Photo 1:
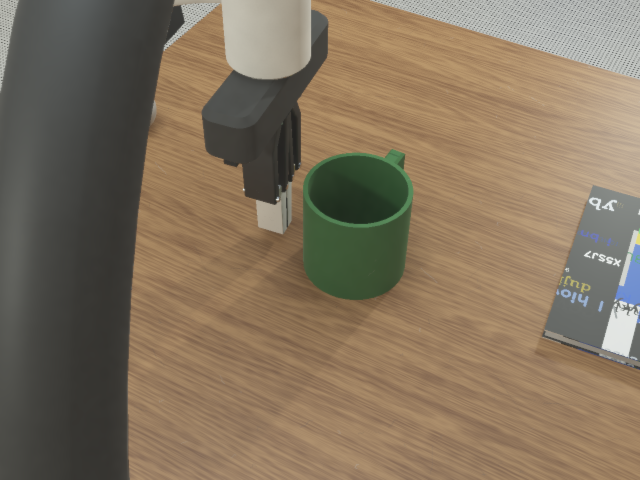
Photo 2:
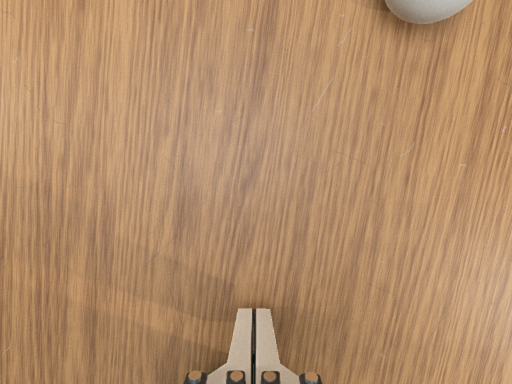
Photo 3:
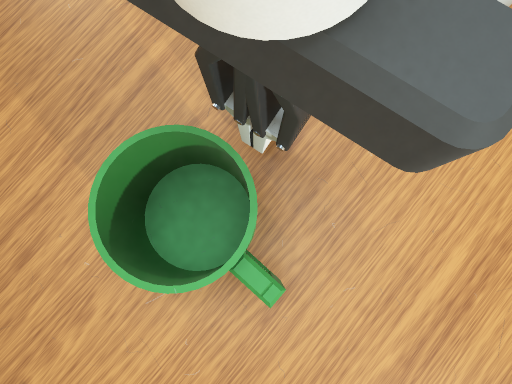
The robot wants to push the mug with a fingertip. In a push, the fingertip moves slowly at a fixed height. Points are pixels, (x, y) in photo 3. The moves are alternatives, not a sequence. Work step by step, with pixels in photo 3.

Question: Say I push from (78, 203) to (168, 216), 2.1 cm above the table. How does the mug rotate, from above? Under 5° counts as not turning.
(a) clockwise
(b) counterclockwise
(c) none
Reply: Center of mass: (197, 219)
Looking along the push, its line passes 0.1 cm right of the center of mass.
That leaves almost no lever to turn it.
Answer: c

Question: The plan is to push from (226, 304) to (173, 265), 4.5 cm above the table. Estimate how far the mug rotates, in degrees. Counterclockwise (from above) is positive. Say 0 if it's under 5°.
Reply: Center of mass: (197, 219)
Looking along the push, its line passes 2.8 cm left of the center of mass.
Pushing on the left turns it clockwise.
Answer: -24

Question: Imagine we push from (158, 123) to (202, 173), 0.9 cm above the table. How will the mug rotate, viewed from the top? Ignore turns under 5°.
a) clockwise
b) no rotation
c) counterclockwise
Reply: Center of mass: (197, 219)
Looking along the push, its line passes 2.1 cm left of the center of mass.
Pushing on the left turns it clockwise.
Answer: a

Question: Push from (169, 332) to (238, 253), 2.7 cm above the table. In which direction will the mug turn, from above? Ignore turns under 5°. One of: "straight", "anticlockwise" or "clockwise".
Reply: Center of mass: (197, 219)
Looking along the push, its line passes 3.2 cm right of the center of mass.
Pushing on the right turns it counterclockwise.
Answer: anticlockwise

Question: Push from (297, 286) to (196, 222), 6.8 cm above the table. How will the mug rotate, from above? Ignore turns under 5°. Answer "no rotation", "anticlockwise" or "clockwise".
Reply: Center of mass: (197, 219)
The line of the push goes through the center of mass.
That leaves almost no lever to turn it.
Answer: no rotation
